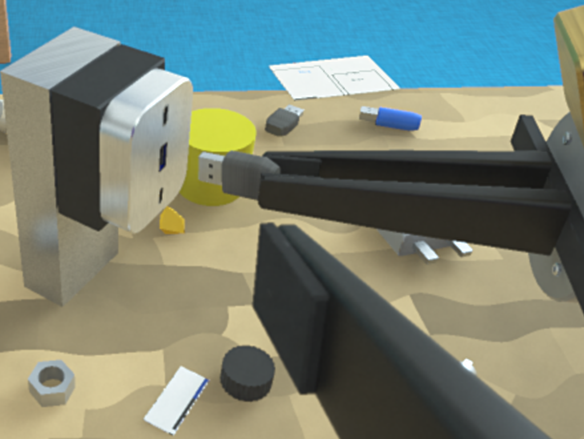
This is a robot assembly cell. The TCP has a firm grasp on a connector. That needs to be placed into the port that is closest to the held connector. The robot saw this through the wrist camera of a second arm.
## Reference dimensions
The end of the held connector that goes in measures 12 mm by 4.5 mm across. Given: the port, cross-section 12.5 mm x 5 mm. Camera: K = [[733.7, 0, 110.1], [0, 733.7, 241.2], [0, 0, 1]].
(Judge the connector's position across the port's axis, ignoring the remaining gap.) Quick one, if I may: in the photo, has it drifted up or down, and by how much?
Up, 2 mm

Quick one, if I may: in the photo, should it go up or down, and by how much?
Down, 2 mm

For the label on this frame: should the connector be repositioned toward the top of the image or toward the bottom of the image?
Bottom

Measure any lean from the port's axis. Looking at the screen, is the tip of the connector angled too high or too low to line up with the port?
Too low

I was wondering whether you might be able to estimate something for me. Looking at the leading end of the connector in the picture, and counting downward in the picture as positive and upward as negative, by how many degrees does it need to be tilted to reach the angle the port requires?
-9°

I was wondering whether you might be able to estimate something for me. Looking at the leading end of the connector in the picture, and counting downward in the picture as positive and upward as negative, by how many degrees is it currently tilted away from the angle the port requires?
+9°
